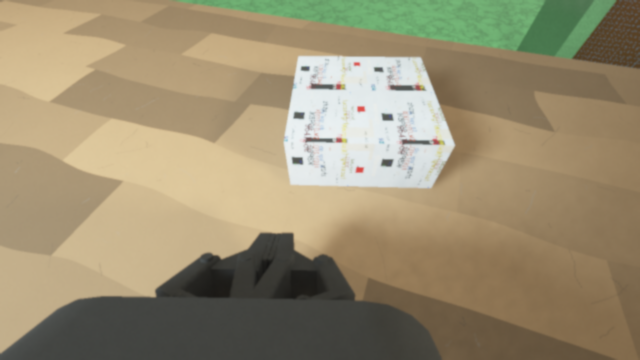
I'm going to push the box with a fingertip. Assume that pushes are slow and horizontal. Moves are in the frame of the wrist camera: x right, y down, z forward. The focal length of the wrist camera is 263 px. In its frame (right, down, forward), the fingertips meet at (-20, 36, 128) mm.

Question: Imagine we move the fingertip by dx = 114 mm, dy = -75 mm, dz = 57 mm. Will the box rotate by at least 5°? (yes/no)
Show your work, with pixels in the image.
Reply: The push goes from (277, 253) to (452, 123).
In the image, it goes mostly right.
The center of mass is at (359, 117). Projected to the push's height, it's at (361, 107).
The push's line passes below the center of mass.
Pushing right, below the center of mass, turns it counterclockwise.
Answer: yes
